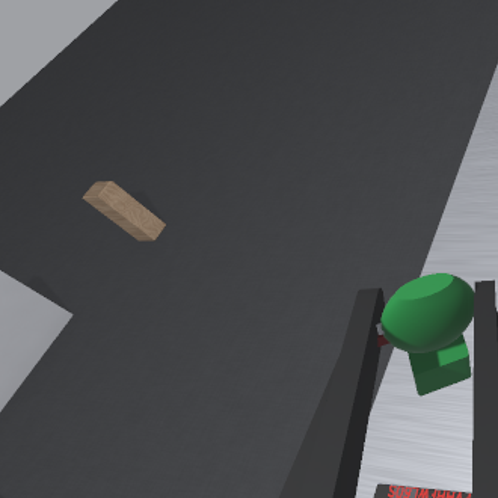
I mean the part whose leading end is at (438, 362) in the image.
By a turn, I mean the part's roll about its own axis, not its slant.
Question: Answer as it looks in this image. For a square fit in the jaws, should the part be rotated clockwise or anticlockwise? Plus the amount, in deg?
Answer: Clockwise, 17 degrees

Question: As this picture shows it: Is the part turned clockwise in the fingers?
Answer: No

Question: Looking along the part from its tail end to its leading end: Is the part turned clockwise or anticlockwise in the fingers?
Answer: Anticlockwise

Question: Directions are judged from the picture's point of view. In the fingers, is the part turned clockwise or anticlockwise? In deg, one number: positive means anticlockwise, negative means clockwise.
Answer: 17

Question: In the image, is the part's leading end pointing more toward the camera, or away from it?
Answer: Away
